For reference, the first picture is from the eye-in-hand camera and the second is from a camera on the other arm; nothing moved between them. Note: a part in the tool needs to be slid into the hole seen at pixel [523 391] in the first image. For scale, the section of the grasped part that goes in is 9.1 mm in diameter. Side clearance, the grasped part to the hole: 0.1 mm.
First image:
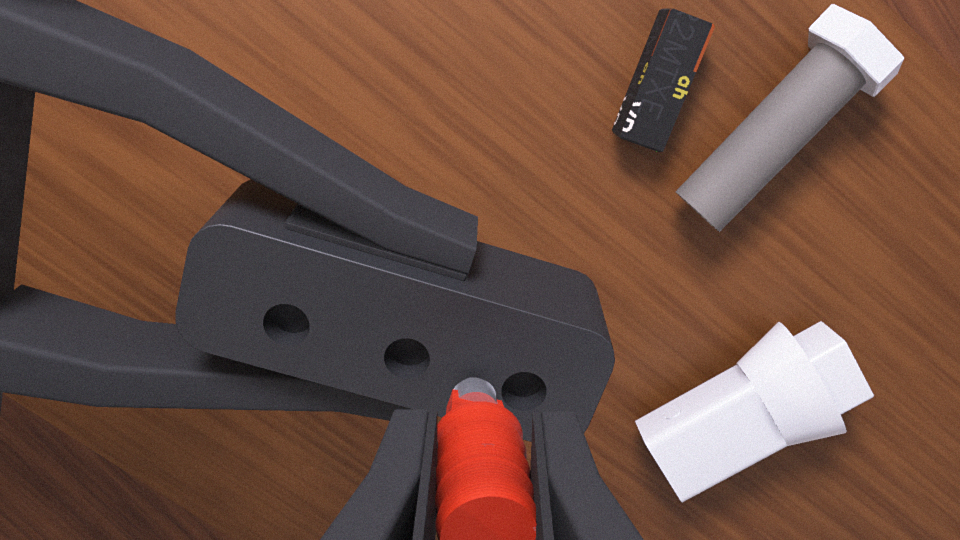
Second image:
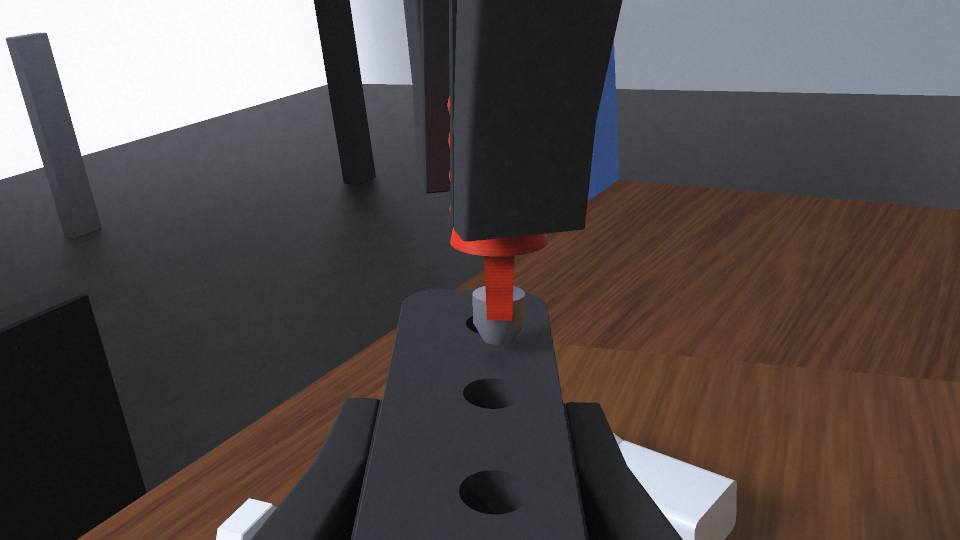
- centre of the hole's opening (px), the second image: [490, 323]
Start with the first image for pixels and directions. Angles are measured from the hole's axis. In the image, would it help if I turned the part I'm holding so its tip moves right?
Yes
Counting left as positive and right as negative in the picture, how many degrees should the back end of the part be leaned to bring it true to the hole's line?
4.5°
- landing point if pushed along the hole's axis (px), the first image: [472, 383]
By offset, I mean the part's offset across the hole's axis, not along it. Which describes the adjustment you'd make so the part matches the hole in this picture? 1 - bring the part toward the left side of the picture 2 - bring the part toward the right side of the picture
2
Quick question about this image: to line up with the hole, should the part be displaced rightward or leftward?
It should be displaced rightward.
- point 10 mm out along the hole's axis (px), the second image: [491, 275]
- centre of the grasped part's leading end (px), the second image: [498, 338]
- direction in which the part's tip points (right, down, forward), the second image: [0.01, 0.95, 0.31]
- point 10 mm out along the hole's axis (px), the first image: [525, 418]
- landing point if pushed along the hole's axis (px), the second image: [498, 350]
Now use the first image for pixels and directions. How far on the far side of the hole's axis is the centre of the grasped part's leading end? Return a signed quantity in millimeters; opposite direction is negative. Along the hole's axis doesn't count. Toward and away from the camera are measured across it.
-2
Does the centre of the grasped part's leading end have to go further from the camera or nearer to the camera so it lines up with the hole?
further
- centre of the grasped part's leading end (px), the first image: [472, 389]
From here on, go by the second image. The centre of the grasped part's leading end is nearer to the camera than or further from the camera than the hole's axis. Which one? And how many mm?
11 mm nearer
